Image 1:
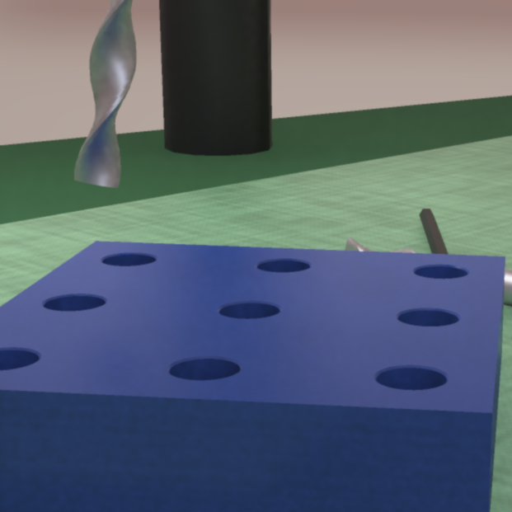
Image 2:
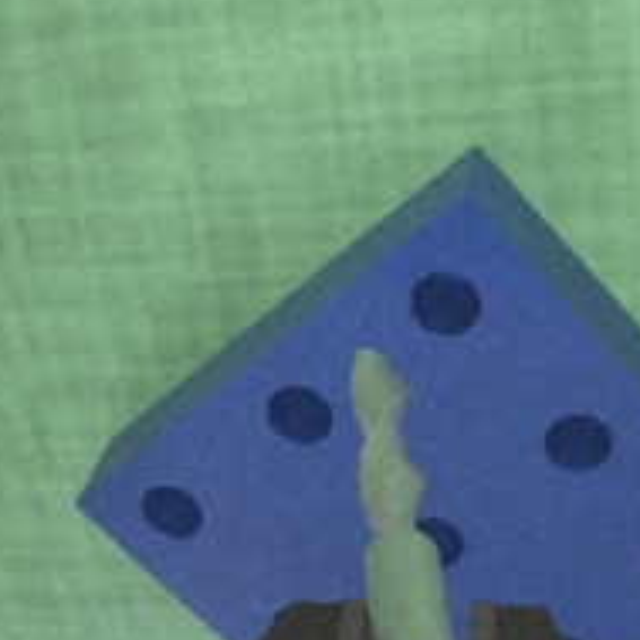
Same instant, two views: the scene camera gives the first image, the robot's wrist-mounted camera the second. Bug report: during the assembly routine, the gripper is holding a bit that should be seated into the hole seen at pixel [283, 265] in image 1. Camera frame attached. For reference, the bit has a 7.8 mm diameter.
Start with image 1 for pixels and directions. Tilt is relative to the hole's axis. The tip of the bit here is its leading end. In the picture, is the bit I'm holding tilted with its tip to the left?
Yes

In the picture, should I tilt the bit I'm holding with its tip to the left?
No

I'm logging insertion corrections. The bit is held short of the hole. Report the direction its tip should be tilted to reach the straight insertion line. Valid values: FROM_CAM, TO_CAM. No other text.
FROM_CAM

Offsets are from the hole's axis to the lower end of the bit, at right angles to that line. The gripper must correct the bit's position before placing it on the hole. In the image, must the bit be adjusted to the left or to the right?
To the right
